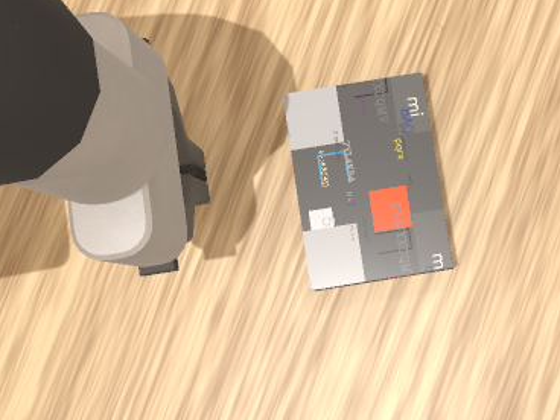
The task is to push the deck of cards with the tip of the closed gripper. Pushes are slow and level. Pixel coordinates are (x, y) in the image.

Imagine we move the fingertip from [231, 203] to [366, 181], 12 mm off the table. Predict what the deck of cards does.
It slides along with almost no turn.

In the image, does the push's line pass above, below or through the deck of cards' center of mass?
Through it

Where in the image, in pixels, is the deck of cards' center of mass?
[368, 182]
